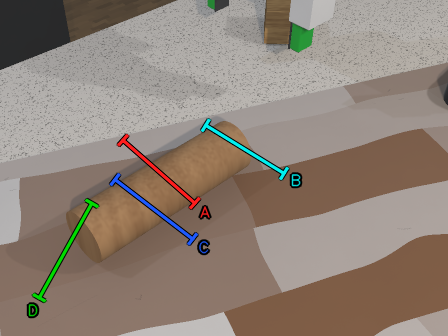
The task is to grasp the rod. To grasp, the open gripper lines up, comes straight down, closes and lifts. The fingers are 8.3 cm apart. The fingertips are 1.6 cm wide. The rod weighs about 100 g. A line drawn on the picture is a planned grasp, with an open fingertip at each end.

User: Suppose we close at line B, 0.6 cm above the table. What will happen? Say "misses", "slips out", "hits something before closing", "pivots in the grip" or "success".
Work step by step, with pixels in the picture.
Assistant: Open fingertips: [205, 125] and [283, 173]
Way in: clear.
Between the pads: nothing. They close 0.6 cm to the side of it.
Answer: misses
